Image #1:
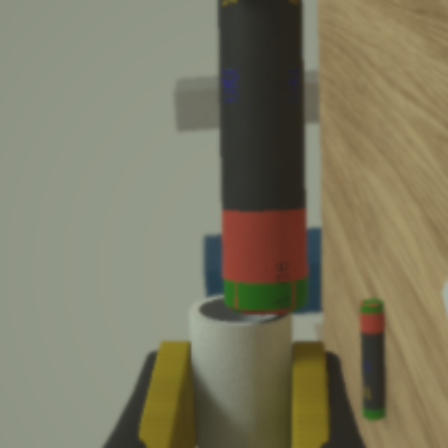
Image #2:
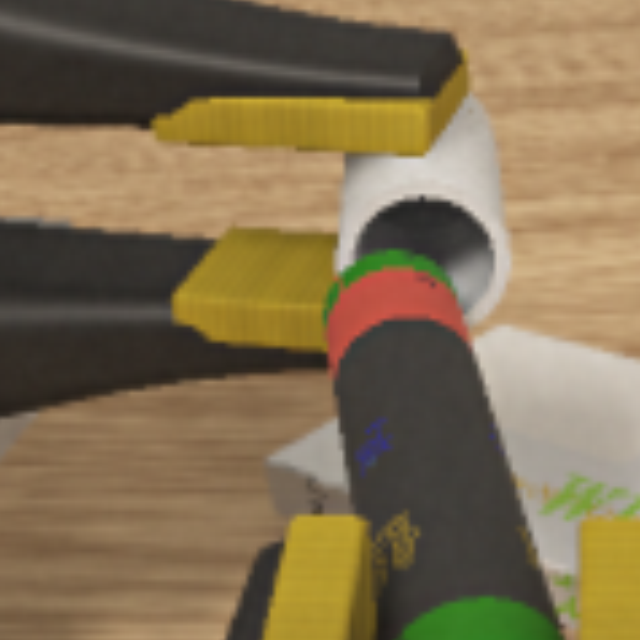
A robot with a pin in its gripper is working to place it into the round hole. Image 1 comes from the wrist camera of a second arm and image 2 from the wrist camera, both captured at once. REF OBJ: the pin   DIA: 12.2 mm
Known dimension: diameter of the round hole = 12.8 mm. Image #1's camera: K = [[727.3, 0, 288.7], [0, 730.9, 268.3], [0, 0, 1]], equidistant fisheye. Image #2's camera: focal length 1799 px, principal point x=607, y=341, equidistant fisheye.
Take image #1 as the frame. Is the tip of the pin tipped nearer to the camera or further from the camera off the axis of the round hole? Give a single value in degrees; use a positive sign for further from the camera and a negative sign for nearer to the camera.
-6

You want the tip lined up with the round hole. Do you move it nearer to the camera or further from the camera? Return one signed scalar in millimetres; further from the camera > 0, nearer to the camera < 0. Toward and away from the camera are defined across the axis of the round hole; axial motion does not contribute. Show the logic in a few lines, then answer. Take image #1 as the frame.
Image #1: tip at x=266, y=307, round hole at x=240, y=308
Image #2: tip at x=390, y=310, round hole at x=423, y=263
Let g be the gap along the axis, d the offset away from image #1's camera, and s the offset to the right in image #1
s ≈ 3.7 mm
In image #1 it looks 0.1 mm out along the axis: 0.95 g + 0.31 d - 0.01 s = 0.1
In image #2 it looks -3.0 mm across the axis (right is positive): 1.0 d + 0.07 s = -3.0
Solving: g = 1.2 mm, d = -3.3 mm
Answer: 3.3
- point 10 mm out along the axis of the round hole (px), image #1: x=239, y=243
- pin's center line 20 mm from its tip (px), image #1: x=263, y=169
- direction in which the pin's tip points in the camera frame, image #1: [0.02, 0.99, 0.15]
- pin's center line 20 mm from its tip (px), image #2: x=414, y=415
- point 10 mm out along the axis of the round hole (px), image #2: x=424, y=312
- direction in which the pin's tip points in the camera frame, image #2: [-0.20, -0.43, 0.88]
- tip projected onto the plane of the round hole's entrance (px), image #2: x=390, y=304
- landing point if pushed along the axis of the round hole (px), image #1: x=266, y=315

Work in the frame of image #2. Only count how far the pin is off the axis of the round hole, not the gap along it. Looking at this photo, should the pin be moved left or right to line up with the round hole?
It should be moved right.

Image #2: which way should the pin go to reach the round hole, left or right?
right
